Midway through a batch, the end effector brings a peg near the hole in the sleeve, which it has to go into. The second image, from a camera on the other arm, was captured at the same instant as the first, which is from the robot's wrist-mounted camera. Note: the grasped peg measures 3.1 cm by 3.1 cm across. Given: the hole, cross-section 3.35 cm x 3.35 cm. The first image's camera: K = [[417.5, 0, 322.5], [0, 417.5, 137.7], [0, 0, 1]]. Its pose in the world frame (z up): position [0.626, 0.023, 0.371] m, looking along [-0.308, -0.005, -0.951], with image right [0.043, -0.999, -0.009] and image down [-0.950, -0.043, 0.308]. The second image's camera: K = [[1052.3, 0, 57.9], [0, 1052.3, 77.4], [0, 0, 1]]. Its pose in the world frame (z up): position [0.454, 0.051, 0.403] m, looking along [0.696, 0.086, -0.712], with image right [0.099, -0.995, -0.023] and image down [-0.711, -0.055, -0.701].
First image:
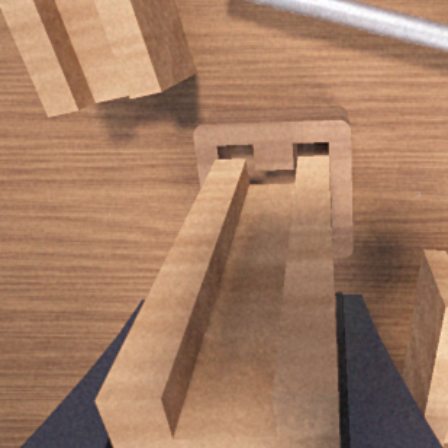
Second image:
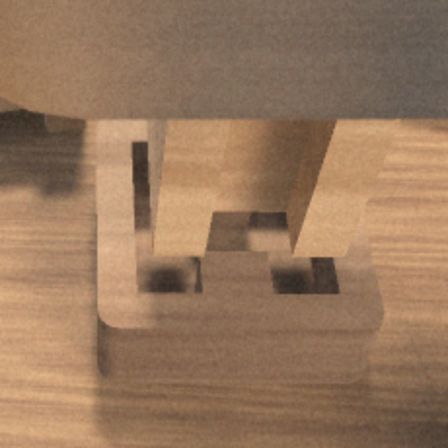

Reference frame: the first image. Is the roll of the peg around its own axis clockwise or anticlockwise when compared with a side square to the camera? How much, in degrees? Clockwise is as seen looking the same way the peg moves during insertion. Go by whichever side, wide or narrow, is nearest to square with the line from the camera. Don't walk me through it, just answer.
13° anticlockwise

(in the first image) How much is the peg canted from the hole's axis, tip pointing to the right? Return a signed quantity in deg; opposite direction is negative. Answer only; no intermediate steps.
-2

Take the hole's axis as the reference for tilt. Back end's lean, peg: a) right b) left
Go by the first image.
a

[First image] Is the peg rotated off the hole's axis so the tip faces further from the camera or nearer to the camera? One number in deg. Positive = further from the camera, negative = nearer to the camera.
-6

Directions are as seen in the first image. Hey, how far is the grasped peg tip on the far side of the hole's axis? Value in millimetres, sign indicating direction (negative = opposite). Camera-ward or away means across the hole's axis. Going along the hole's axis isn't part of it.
-1.2
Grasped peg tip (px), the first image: [276, 205]
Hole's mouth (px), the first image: [276, 195]
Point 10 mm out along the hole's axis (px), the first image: [272, 210]
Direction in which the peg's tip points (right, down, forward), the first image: [-0.01, -0.41, 0.91]
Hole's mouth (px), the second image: [228, 212]
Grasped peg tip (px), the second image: [239, 175]
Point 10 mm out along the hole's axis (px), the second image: [234, 176]
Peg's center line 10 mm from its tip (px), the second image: [247, 142]
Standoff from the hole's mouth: 9.0 mm
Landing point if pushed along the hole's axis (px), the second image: [234, 208]
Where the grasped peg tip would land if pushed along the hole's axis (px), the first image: [280, 192]
